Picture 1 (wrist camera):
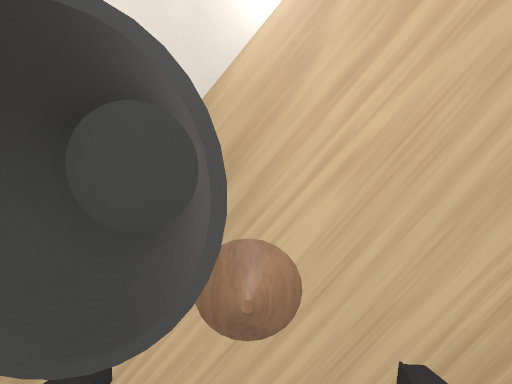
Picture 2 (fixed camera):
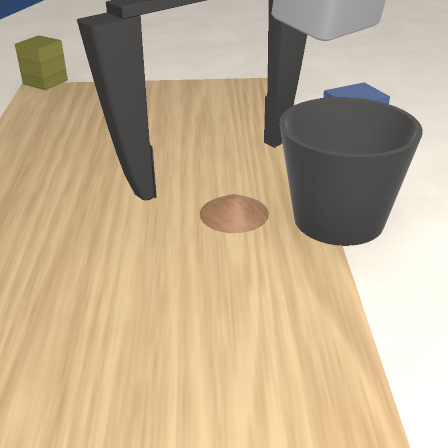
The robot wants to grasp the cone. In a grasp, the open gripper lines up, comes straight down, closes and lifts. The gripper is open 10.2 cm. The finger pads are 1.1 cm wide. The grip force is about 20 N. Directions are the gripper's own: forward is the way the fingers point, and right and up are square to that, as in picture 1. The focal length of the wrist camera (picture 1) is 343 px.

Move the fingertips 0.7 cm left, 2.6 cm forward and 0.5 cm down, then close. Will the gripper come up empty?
Yes.
